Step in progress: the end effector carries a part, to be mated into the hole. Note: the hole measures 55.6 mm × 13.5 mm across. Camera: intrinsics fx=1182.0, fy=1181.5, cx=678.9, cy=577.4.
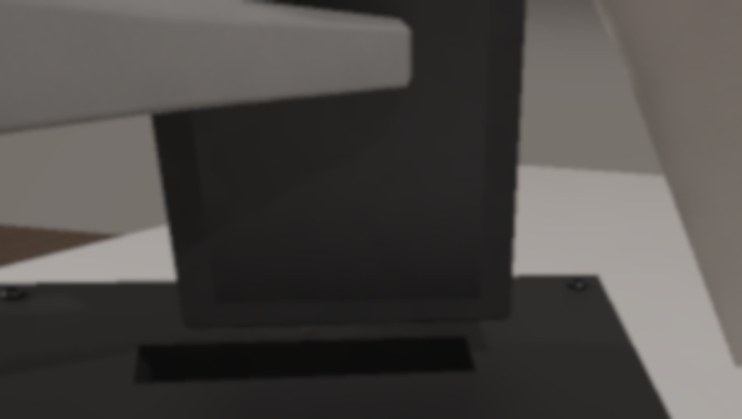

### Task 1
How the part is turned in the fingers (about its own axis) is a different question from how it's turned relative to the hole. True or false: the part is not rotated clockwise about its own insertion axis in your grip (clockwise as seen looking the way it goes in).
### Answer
False
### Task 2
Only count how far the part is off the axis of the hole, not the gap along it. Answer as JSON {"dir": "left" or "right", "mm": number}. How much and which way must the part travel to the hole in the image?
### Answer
{"dir": "left", "mm": 7.4}
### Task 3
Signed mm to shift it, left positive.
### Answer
7.4 mm
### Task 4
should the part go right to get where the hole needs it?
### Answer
no
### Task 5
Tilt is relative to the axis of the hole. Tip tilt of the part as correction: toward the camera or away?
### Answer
As correction, the tip should be tilted 3.4° toward the camera.
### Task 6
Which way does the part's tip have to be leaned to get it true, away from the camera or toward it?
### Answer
Toward
